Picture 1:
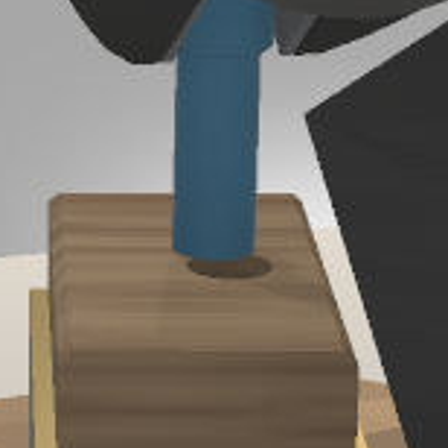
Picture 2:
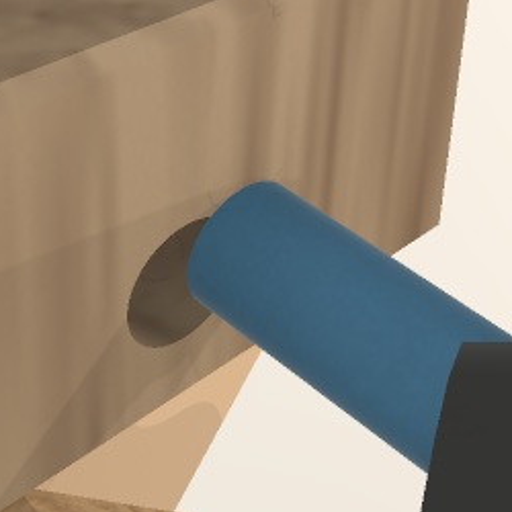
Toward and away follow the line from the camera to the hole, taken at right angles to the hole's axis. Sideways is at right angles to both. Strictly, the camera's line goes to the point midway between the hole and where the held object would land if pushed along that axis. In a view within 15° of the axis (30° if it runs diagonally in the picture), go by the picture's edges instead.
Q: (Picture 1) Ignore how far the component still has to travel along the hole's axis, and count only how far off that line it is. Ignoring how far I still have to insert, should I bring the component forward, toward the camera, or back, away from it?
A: I should bring it forward.
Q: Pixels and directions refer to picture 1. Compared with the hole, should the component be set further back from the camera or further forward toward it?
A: Further forward
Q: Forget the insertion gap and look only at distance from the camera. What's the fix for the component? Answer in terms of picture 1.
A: Move it toward the camera.
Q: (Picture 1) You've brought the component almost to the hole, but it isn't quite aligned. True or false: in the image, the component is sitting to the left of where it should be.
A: True
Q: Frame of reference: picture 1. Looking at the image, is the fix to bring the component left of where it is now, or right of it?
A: The fix is to bring it right.
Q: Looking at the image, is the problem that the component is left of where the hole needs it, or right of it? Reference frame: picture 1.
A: It's left of it.
